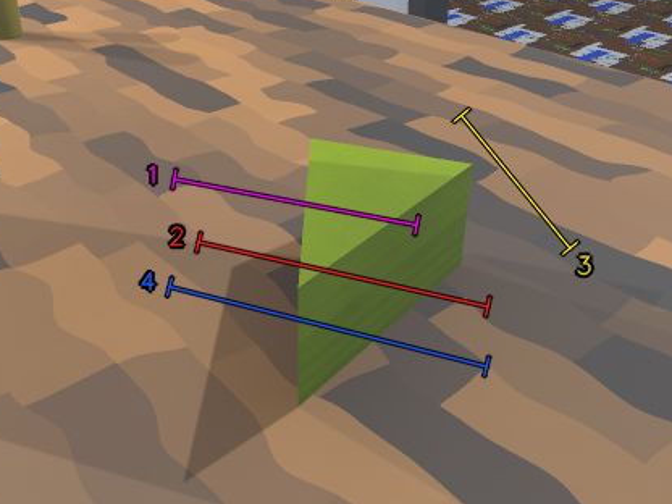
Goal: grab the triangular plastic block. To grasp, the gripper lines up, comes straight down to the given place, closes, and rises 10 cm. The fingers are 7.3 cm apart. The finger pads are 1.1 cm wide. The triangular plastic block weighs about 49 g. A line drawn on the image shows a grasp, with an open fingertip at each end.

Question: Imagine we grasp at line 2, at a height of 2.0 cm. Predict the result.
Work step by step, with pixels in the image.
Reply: Open fingertips: (198, 242) and (487, 306)
Way in: clear.
The fingers overlap it by 1.3 cm from their tips.
Width at the pads: 2.0 cm
Once gripped, the pads press on it about 20° from head-on.
Weight: about 49 g
Center of mass: (361, 241), 2.1 cm horizontally from the middle of where it's gripped
The pads can hold that.
Answer: It's held firmly, and lifts cleanly.
